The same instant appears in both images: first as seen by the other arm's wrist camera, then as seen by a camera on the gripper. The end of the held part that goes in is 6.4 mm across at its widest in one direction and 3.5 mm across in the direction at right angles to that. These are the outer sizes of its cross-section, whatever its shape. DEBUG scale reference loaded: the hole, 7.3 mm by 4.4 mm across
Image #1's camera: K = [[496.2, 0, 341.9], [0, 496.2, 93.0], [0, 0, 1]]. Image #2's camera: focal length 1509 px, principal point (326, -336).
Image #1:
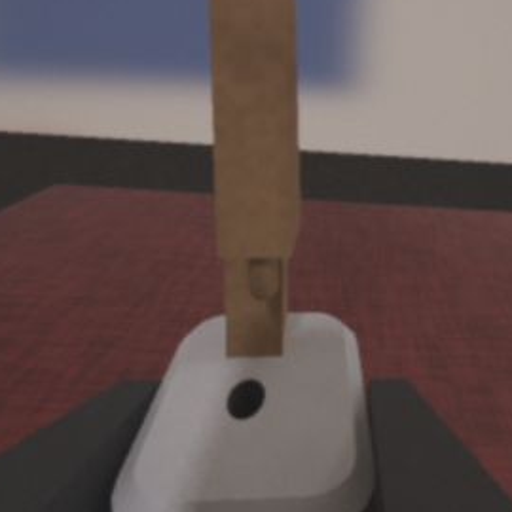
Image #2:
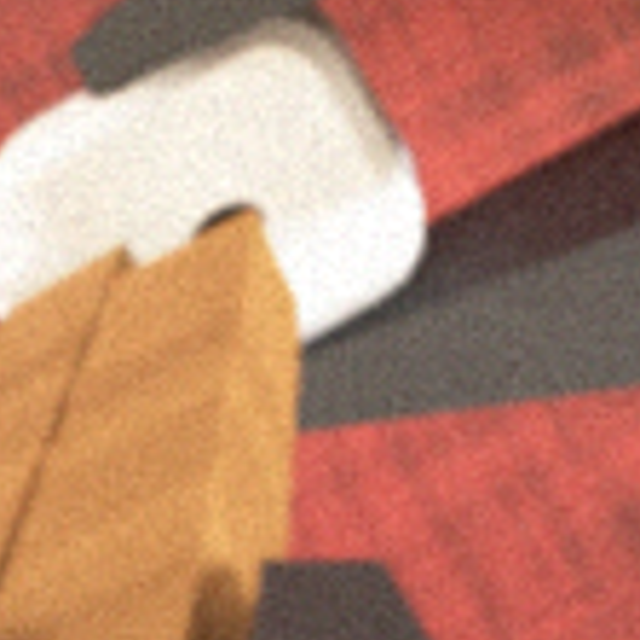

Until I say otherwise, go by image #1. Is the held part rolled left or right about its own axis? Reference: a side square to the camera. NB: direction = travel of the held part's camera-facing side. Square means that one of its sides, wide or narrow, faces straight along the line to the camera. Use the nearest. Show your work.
Across its leading end, its midline runs from (250, 289) to (278, 289)
Square to the camera, that would run from (250, 290) to (278, 287)
So it's rolled about 10° left
So: Left
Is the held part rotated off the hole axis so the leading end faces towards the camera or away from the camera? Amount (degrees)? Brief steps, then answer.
If it were straight, the held part would be seen about 64° from end-on
It's seen about 65° from end-on
Its rear end leans 65 - 64 = 1° away from the camera, so its leading end points towards the camera
So: Towards, 1°
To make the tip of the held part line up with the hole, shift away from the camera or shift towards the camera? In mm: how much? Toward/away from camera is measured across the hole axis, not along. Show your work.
Image #1: leading end at (264, 289), hole at (246, 398)
Image #2: leading end at (213, 258), hole at (227, 232)
Let g be the gap along the axis, d the offset away from image #1's camera, and s the offset to the right in image #1
s ≈ 2.5 mm
In image #1 it looks 11.5 mm out along the axis: 0.81 g + 0.58 d - 0.01 s = 11.5
In image #2 it looks -0.7 mm across the axis (right is positive): -0.67 d - 0.75 s = -0.7
Solving: g = 15.5 mm, d = -1.8 mm
So: Away, 1.8 mm
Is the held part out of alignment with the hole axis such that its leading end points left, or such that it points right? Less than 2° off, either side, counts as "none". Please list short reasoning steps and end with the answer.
Leading end at (264, 289)
30 mm back along its center line: (258, 50)
If it were straight, that would be at (262, 50)
The difference has a component of 4.4 px left
At about 8.32 px/mm, that's 4.4 / 8.32 = 0.5 mm
Its rear end leans asin(0.5 / 30) = 1° that way, so its leading end points right
So: none
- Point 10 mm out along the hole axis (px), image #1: (245, 325)
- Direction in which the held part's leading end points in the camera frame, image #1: [0.02, 1.00, 0.07]
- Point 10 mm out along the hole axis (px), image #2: (219, 271)
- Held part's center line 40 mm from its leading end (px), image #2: (157, 526)
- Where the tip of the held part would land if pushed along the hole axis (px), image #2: (226, 199)
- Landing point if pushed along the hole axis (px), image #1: (265, 405)
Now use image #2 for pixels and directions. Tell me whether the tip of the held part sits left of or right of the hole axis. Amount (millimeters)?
Left, 0.7 mm
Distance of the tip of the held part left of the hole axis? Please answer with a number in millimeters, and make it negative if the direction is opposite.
0.7
